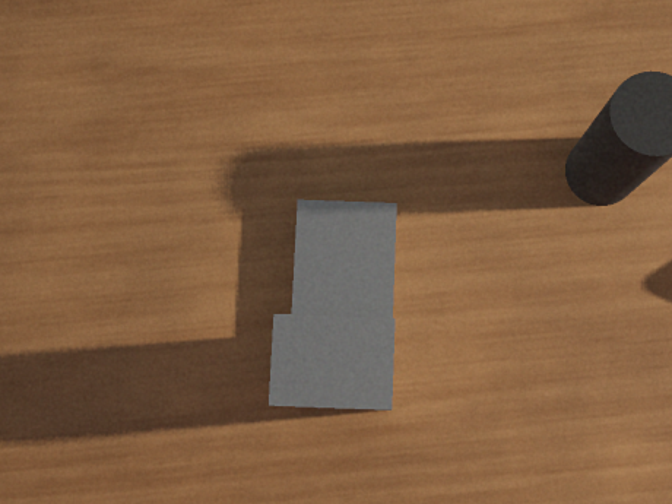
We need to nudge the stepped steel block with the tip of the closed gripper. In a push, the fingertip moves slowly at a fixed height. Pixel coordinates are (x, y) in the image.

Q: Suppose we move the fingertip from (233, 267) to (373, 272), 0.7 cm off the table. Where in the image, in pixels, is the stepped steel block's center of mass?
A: (339, 341)

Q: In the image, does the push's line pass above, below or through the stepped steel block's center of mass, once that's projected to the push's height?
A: Above it

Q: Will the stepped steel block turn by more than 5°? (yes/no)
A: yes
